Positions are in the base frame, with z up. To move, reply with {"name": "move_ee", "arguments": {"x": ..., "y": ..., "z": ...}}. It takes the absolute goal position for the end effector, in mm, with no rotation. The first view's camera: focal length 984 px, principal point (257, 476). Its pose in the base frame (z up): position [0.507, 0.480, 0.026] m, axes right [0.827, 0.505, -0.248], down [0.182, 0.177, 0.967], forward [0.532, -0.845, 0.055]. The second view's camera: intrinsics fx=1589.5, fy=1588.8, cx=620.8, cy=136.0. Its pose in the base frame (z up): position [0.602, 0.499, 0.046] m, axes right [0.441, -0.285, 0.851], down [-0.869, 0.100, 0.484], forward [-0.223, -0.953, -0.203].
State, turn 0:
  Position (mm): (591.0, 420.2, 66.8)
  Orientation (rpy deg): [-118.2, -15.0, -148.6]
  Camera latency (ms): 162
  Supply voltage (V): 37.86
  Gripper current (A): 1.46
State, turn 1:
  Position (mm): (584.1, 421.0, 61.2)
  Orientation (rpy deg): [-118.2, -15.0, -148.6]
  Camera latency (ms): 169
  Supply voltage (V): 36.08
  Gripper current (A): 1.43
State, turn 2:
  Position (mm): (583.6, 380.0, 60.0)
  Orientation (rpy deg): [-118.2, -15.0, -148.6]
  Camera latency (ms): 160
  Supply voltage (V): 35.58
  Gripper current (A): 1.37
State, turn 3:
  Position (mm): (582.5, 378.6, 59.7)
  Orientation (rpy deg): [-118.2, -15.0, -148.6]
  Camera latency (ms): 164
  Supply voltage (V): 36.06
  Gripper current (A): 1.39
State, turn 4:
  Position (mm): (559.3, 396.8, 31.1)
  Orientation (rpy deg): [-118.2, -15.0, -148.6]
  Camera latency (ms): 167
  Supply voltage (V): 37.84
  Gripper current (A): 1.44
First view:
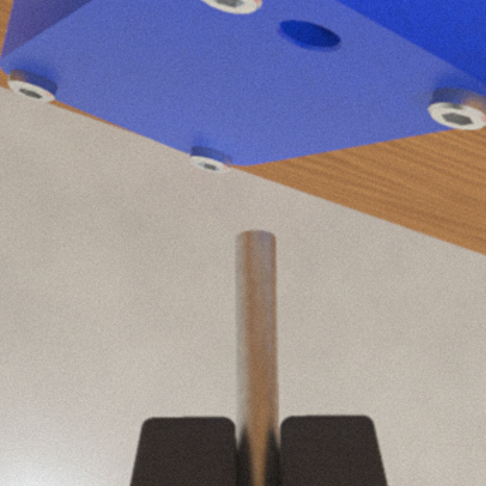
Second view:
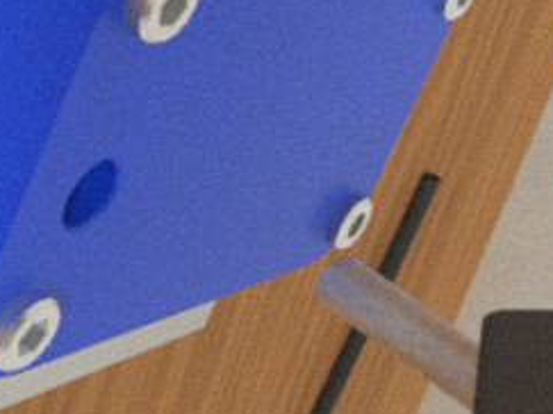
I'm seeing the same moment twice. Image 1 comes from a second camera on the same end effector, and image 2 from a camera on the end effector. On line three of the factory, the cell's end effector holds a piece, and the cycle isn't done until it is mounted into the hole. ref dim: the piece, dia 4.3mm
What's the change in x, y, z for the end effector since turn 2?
(-24.3, 16.8, -28.9)
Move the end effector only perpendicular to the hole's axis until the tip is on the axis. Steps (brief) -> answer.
Now at (559.3, 396.8, 31.1)
Move by (-2.5, 5.0, 0.0)
x: 559.3 - 2.5 = 556.8
y: 396.8 + 5.0 = 401.8
z: 31.1 + 0.0 = 31.1
Answer: {"name": "move_ee", "arguments": {"x": 556.8, "y": 401.8, "z": 31.1}}
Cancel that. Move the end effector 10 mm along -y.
{"name": "move_ee", "arguments": {"x": 559.3, "y": 386.8, "z": 31.1}}
